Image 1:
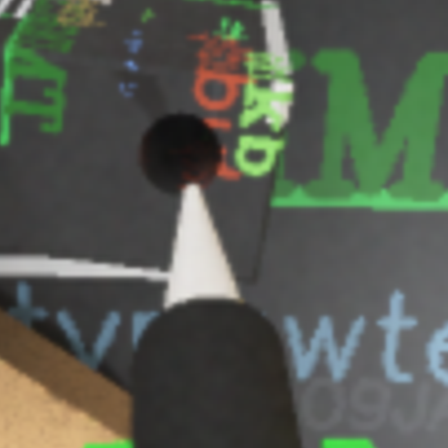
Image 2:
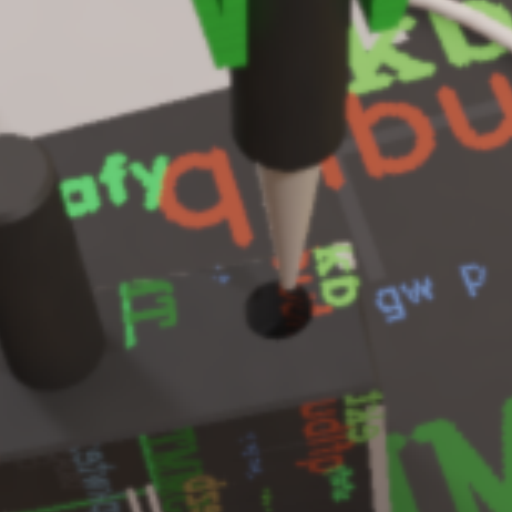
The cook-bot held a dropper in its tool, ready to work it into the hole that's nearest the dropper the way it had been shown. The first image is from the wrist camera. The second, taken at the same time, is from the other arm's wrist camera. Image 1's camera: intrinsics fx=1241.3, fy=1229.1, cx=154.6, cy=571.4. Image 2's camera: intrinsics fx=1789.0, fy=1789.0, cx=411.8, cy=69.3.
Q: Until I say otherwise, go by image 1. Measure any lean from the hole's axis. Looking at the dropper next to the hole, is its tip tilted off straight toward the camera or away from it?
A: Its tip is tilted off toward the camera.
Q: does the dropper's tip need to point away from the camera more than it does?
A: yes
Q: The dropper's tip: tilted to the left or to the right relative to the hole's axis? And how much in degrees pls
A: 3° left
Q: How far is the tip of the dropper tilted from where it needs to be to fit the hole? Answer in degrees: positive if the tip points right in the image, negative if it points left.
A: -3°
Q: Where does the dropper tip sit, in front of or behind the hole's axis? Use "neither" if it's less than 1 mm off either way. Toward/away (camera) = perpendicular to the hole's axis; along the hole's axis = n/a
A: Behind
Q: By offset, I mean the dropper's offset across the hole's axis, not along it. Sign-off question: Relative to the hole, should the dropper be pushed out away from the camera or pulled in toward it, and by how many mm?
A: In toward the camera, 2 mm
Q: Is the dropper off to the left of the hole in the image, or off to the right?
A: It's off to the right.
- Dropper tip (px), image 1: x=192, y=193
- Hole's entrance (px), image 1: x=180, y=155
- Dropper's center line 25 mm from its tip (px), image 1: x=200, y=282
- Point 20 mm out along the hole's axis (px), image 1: x=176, y=205
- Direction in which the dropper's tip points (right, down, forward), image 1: [-0.01, -0.64, 0.77]
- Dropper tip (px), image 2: x=288, y=283
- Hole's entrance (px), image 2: x=278, y=309
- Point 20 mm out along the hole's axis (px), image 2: x=268, y=237
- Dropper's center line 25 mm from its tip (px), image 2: x=288, y=196
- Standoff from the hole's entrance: 9 mm
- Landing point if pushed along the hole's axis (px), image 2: x=293, y=316
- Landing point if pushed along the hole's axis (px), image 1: x=193, y=170
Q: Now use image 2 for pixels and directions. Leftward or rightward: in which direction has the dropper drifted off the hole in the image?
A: Rightward
